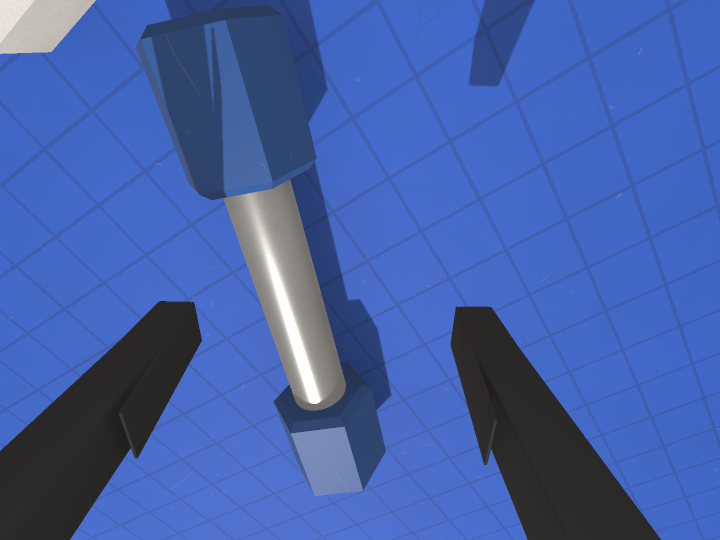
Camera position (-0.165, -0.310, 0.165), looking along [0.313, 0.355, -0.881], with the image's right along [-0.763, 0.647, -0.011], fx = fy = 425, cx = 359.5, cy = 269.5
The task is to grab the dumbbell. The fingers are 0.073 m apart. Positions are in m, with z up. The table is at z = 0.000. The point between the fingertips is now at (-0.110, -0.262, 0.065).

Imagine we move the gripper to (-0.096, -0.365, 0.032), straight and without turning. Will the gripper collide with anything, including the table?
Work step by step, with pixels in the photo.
Path of the gripper's tip: (325, 323) to (50, 49)
Height above the table: 0.065 m to 0.032 m
After 0.082 m, a finger hits the dumbbell at (248, 99).
Answer: Yes

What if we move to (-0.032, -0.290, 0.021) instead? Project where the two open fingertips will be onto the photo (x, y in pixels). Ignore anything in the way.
(61, 317) and (237, 320)

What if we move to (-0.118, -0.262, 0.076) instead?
(202, 330) and (484, 335)
